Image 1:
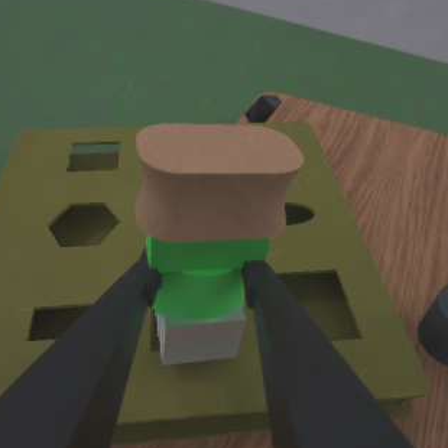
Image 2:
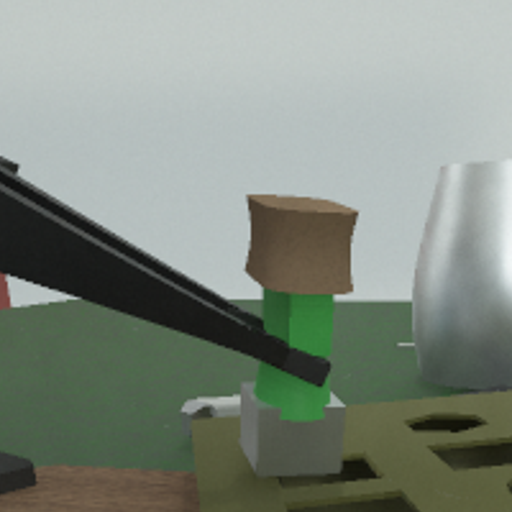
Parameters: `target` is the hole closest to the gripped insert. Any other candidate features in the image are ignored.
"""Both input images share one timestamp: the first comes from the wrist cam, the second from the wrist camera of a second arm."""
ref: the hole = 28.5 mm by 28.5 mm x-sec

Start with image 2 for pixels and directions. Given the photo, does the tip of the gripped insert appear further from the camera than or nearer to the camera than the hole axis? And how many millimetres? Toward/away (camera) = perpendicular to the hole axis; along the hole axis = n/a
nearer, 2 mm
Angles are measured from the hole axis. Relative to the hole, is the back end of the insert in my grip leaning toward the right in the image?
Yes
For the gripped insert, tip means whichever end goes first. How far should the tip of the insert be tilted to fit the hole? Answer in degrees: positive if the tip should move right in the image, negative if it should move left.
+7°
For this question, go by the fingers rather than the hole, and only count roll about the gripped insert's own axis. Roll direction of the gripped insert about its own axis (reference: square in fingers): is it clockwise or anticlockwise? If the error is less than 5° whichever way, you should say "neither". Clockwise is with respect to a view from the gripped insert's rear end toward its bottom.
anticlockwise
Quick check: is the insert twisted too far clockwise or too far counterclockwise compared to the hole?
counterclockwise
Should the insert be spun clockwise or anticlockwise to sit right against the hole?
clockwise
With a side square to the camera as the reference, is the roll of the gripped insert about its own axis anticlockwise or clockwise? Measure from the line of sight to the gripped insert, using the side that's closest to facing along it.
anticlockwise
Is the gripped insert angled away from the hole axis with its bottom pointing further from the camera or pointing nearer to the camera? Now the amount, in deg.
further, 6°
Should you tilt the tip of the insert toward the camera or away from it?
toward
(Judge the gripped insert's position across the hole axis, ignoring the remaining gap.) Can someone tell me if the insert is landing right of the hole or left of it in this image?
It's landing left of it.
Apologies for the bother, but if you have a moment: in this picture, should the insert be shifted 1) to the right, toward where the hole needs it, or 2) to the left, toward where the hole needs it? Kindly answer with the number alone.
1
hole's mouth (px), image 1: [191, 312]
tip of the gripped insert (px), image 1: [193, 332]
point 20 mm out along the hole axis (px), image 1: [190, 279]
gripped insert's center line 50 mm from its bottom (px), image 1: [209, 221]
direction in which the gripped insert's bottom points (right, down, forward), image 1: [-0.13, 0.77, 0.62]
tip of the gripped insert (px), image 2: [289, 460]
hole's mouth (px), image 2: [326, 469]
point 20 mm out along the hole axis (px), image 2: [321, 404]
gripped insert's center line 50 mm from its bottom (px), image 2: [296, 292]
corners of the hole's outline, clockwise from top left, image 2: [274, 462], [362, 453], [382, 476], [285, 487]
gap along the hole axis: 4 mm
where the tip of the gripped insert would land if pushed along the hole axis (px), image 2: [290, 473]
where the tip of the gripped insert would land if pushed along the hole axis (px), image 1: [193, 338]
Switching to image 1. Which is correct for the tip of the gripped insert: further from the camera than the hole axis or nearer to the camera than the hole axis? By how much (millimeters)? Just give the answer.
nearer, 11 mm
